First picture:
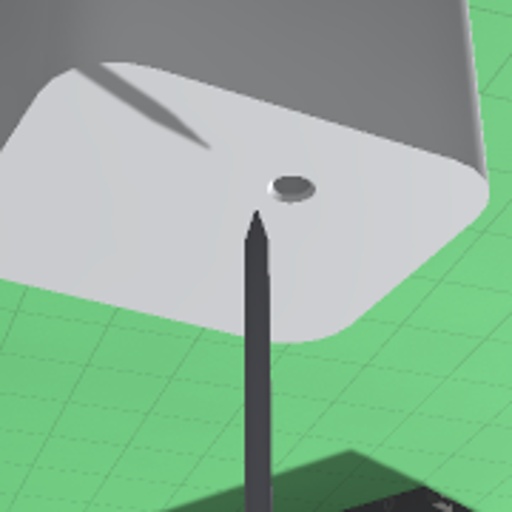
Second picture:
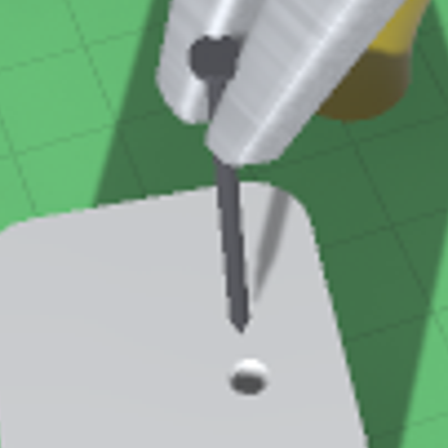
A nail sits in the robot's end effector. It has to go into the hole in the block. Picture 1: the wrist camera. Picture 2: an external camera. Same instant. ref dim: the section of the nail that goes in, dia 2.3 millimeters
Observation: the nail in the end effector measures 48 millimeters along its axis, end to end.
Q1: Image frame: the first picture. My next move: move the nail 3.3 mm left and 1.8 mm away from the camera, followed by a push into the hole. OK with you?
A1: Not yet. That move goes the wrong way. Move the nail 3.3 mm right and 1.8 mm away from the camera. Then slide it straight in.
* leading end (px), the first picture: (256, 210)
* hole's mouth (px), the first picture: (291, 189)
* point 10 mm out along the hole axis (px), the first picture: (293, 280)
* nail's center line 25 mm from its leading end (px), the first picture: (258, 463)
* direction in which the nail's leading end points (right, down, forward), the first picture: [0.00, -0.83, 0.56]
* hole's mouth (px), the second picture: (248, 377)
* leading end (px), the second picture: (241, 333)
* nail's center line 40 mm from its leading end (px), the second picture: (220, 111)
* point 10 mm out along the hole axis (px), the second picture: (244, 330)
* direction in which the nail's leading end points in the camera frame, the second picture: [-0.01, 0.49, 0.87]
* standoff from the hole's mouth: 3.5 mm
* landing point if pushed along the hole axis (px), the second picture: (242, 349)
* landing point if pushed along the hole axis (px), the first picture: (256, 179)
